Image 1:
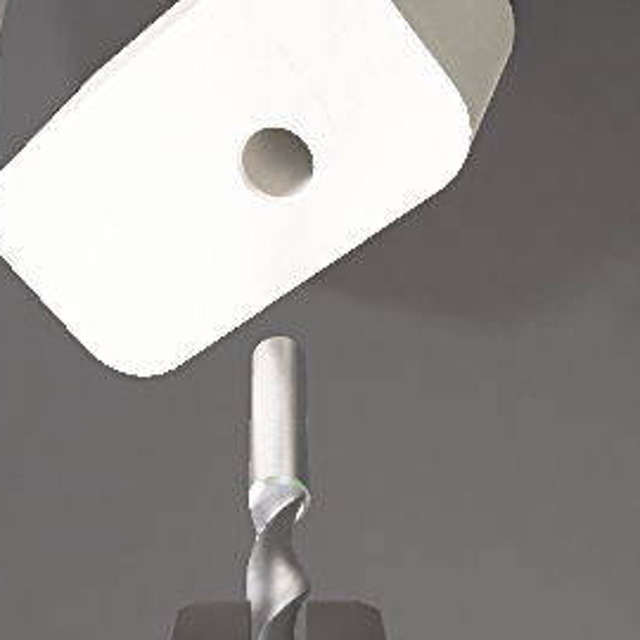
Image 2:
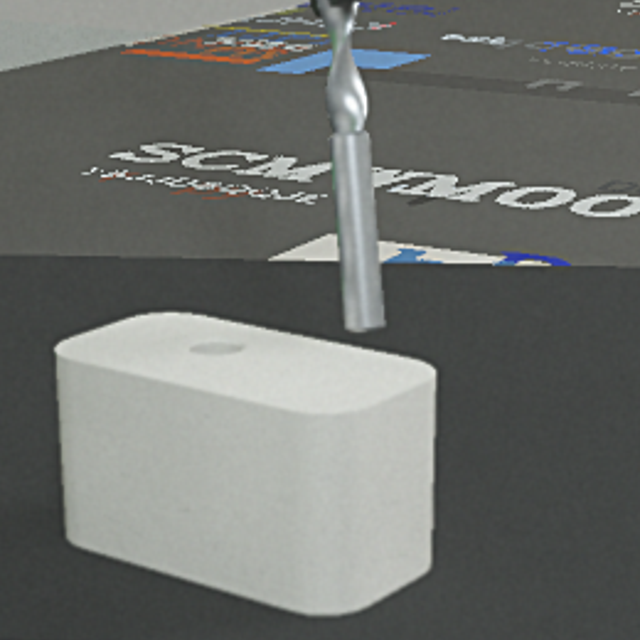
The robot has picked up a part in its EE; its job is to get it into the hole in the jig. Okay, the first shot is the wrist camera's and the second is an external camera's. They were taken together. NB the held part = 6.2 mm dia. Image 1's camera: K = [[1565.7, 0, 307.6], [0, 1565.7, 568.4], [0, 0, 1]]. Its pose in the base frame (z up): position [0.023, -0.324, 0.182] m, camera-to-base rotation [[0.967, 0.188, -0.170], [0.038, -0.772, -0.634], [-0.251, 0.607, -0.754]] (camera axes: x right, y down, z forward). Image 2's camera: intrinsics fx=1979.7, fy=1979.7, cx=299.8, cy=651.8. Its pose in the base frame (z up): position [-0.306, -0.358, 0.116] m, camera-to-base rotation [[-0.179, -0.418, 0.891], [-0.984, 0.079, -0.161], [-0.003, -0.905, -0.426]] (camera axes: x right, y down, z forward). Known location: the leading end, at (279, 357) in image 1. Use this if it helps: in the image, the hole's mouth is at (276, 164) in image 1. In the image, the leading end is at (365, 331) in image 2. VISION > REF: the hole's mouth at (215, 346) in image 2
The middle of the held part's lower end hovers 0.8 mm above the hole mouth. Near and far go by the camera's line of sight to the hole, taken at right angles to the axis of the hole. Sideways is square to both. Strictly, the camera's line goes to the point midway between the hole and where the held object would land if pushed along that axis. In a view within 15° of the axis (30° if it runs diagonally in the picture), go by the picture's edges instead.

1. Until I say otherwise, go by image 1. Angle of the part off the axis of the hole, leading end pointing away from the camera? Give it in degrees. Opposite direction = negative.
9
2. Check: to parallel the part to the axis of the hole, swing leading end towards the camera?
Yes
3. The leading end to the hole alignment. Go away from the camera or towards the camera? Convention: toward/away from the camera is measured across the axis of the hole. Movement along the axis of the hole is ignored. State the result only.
Towards
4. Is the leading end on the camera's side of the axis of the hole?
No
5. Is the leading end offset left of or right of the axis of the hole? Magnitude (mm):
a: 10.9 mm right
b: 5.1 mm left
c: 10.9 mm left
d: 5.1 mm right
a
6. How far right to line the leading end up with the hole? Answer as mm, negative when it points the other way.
-10.9
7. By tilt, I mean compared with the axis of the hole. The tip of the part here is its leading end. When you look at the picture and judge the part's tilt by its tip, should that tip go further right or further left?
The tip should go further right.
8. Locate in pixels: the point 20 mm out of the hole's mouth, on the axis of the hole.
(222, 249)
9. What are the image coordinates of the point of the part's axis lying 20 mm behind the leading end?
(279, 451)
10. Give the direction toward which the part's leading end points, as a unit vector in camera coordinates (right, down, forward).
[-0.01, -0.60, 0.80]
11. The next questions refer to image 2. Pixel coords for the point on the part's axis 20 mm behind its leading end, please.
(354, 198)
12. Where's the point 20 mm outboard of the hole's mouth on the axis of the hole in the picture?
(212, 214)
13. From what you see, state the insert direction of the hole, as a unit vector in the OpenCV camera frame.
[0.00, 0.90, 0.43]
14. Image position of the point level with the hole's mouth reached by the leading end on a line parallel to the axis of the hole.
(365, 336)
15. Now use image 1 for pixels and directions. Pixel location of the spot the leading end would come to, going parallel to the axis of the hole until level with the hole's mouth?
(281, 354)
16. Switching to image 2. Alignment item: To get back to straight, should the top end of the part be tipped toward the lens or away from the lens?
The top end should be tipped 15° toward the lens.
